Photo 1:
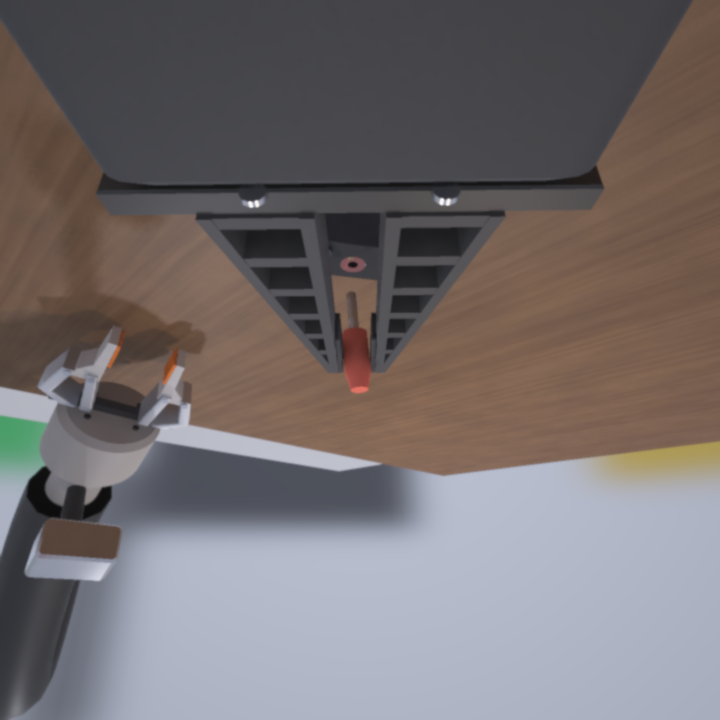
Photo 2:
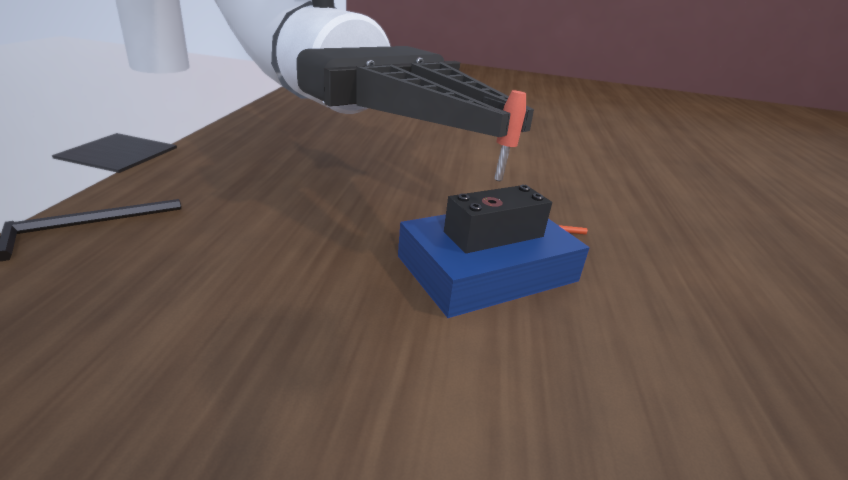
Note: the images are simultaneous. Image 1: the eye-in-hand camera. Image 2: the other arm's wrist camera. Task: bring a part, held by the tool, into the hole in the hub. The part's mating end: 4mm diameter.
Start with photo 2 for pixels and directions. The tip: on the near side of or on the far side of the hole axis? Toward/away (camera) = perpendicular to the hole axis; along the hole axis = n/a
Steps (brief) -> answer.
Photo 2: tip at (498, 180), hole at (492, 201)
Photo 1: tip at (350, 293), hole at (352, 264)
Let g be the gap along the axis, d the offset away from photo 2's camera, and s the offset to the right in photo 2
s ≈ 0.9 mm
In photo 2 it looks 10.5 mm out along the axis: 0.91 g + 0.42 d = 10.5
In photo 1 it looks -0.8 mm across the axis (right is positive): 0.77 d + 0.64 s = -0.8
Solving: g = 12.4 mm, d = -1.8 mm
Answer: near side

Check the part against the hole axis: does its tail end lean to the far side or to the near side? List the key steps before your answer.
Tip at (498, 180)
30 mm back along its center line: (512, 117)
If it were straight, that would be at (509, 117)
The difference has a component of 1.1 px to the far side
At about 0.6 px/mm, that's 1.1 / 0.6 = 1.8 mm
Its tail end leans asin(1.8 / 30) = 3° that way, so its tip points to the near side
Answer: far side
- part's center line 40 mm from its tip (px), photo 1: (359, 387)
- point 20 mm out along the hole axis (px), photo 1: (352, 307)
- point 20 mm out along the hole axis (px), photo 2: (499, 163)
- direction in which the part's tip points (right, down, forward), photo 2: [-0.15, 0.88, 0.45]
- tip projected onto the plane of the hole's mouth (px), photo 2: (493, 203)
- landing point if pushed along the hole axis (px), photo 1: (351, 267)
